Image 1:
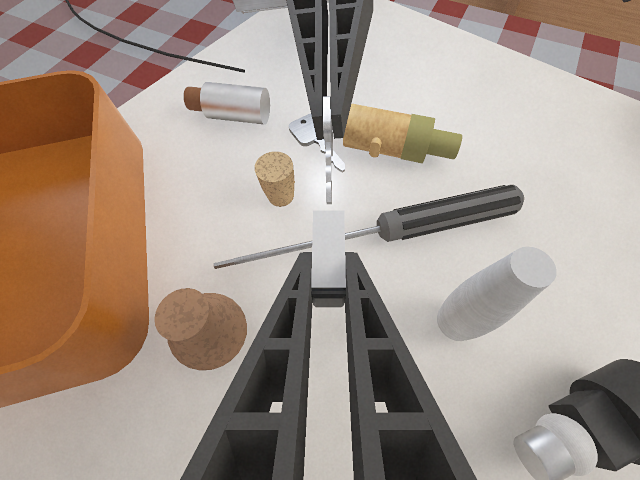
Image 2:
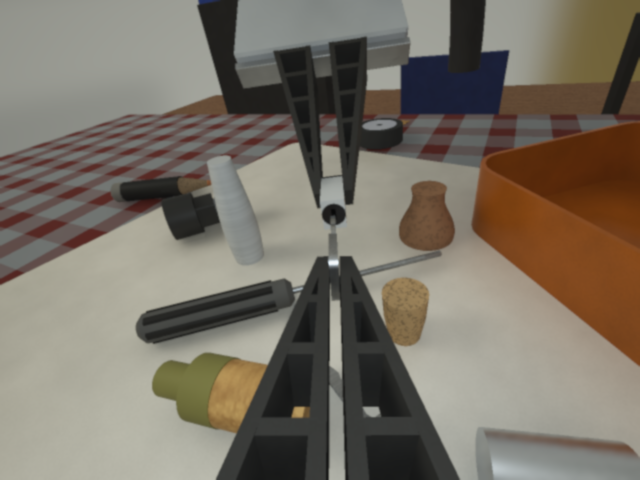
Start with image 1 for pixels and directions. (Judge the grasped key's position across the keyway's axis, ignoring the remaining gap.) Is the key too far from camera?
No

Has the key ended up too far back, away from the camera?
No

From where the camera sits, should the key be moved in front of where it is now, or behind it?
behind
